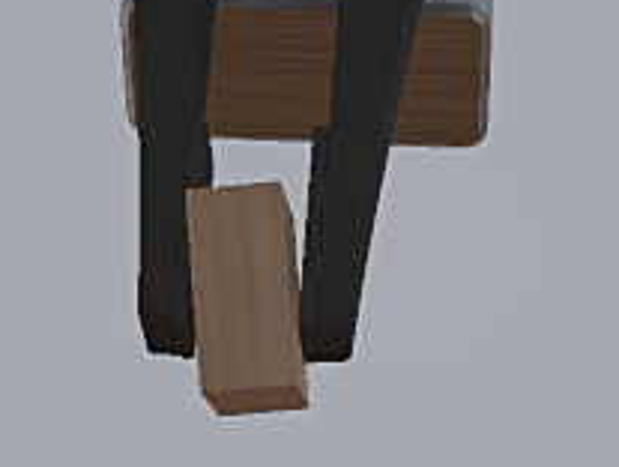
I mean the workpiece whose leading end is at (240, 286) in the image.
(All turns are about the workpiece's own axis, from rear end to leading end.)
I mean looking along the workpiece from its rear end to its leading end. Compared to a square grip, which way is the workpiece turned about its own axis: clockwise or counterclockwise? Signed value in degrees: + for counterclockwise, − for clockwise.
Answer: -8
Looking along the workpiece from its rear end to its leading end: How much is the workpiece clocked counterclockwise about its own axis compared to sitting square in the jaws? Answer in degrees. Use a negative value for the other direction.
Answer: -8
